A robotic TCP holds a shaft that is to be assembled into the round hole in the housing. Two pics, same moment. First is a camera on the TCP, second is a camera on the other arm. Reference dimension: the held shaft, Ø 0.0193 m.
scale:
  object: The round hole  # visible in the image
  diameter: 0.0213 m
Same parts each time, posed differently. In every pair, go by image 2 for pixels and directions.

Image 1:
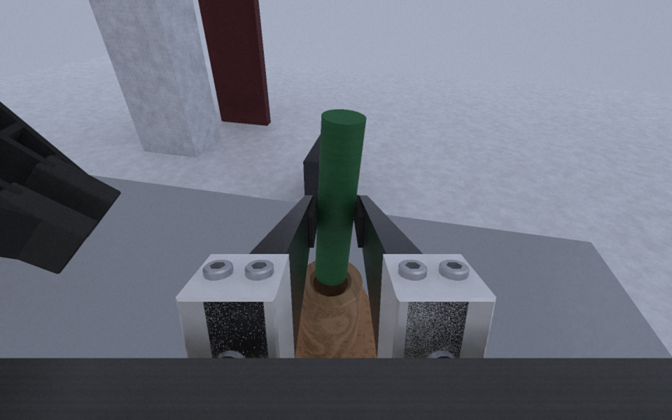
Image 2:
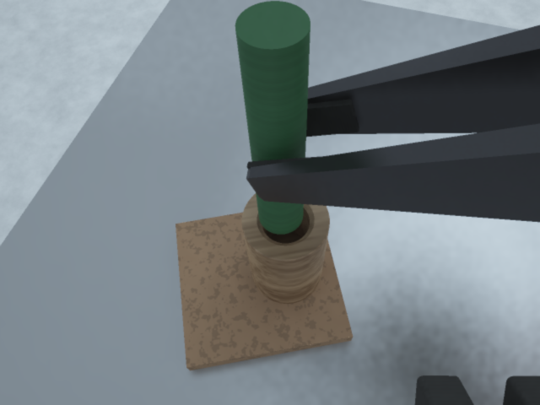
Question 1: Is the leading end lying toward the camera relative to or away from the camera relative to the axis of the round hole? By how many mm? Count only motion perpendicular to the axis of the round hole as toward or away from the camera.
away, 0.4 mm
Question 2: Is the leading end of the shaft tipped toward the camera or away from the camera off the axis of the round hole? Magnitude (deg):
toward, 3 deg
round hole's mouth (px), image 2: (285, 219)
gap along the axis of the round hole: 3.9 mm

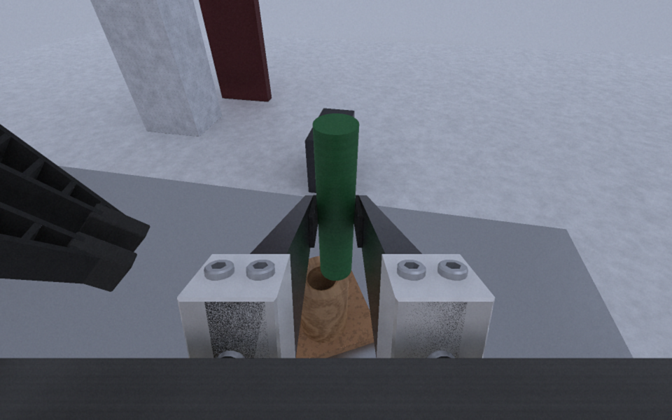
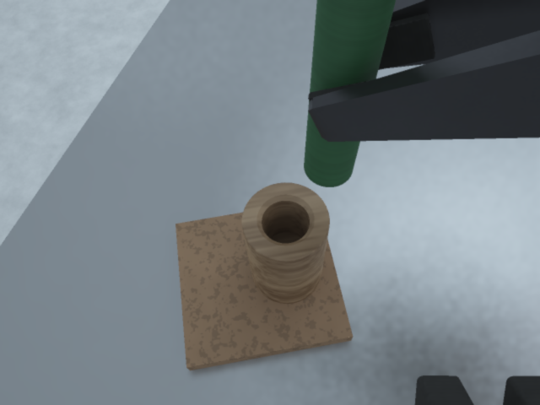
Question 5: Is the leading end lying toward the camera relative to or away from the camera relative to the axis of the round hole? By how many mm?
away, 9.3 mm
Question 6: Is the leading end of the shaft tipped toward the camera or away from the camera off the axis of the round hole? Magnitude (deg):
0 deg
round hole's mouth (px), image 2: (285, 219)
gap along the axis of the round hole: 29.1 mm

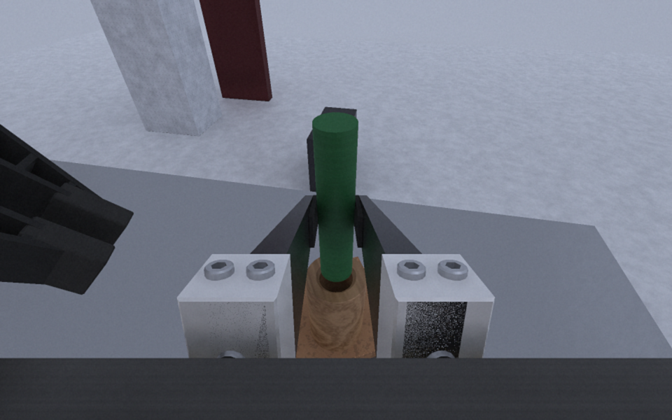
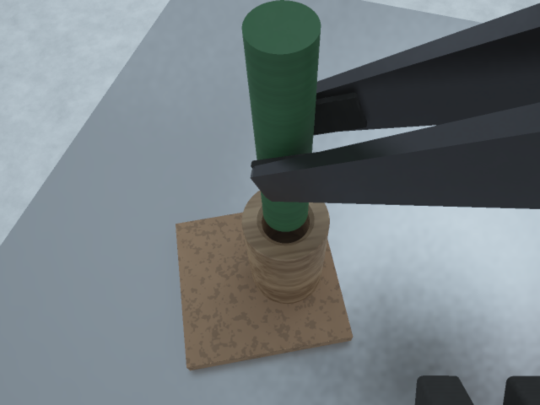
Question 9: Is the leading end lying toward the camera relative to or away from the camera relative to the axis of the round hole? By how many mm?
away, 0.2 mm
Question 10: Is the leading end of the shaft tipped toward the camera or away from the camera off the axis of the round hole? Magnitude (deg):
0 deg
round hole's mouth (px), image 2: (285, 219)
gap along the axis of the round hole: 7.0 mm

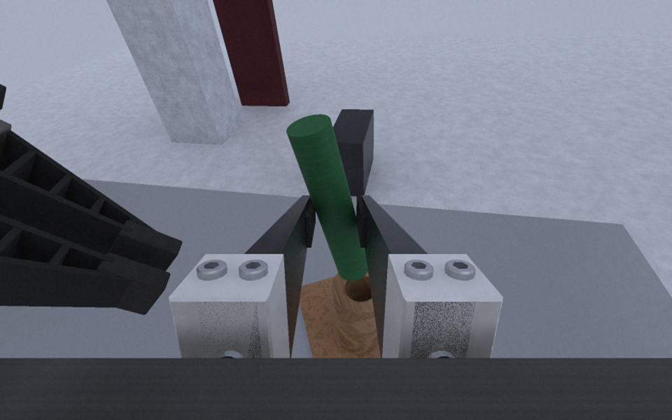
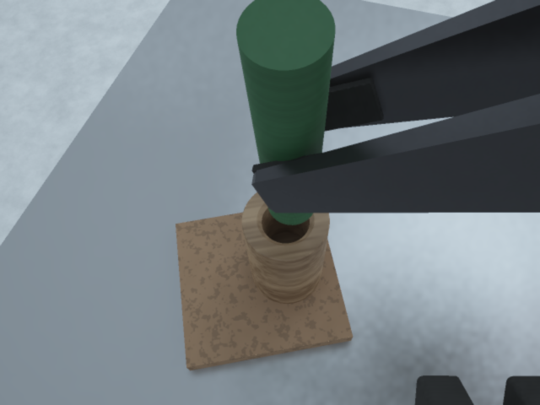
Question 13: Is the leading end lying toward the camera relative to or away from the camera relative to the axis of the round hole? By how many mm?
toward, 4.2 mm
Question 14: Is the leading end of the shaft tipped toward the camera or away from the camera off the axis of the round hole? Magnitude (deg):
away, 9 deg
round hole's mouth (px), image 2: (285, 219)
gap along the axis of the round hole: 23.2 mm

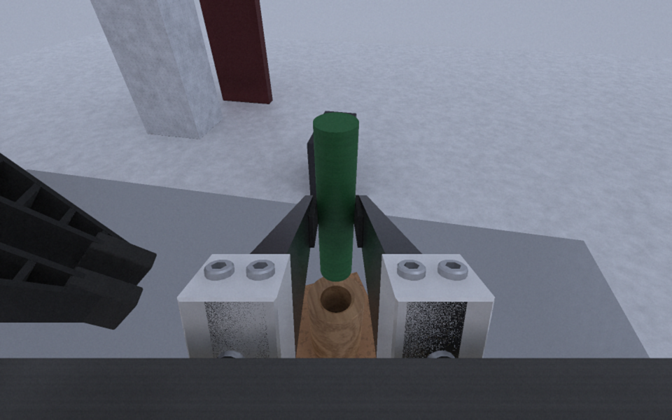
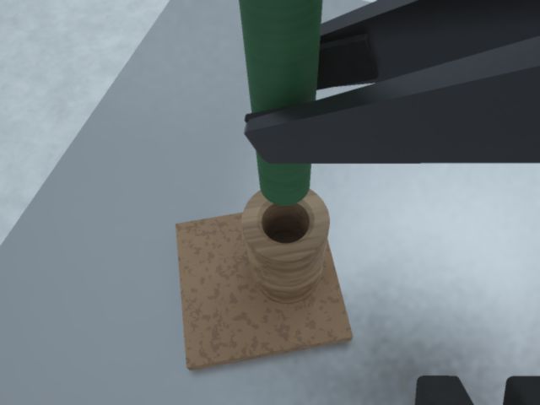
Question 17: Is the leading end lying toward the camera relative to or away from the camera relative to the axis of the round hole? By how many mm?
0.0 mm
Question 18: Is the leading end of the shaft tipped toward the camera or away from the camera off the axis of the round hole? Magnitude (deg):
0 deg
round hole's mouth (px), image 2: (285, 219)
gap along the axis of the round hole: 29.6 mm

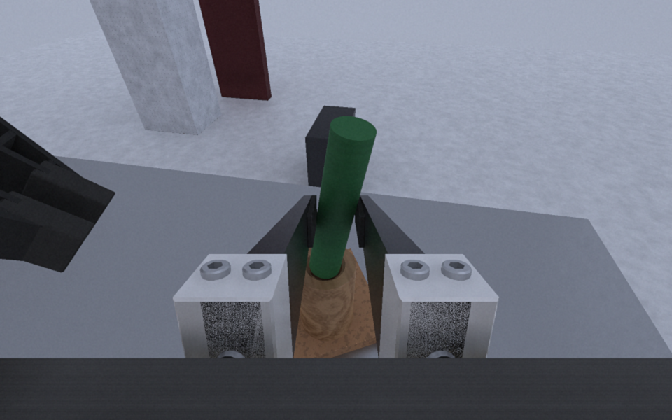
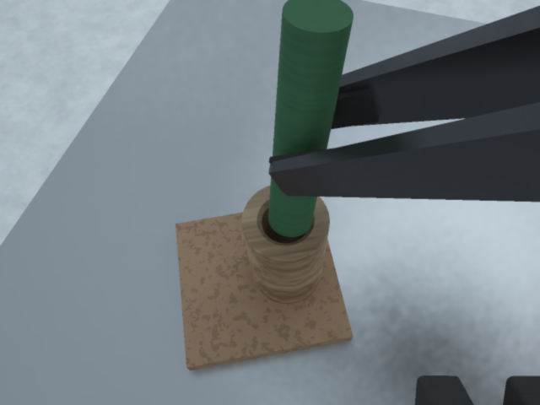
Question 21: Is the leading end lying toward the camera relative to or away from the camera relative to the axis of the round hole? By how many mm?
toward, 0.5 mm
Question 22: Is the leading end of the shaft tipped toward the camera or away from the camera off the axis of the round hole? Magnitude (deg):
toward, 8 deg
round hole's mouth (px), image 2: (285, 219)
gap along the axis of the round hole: 1.7 mm
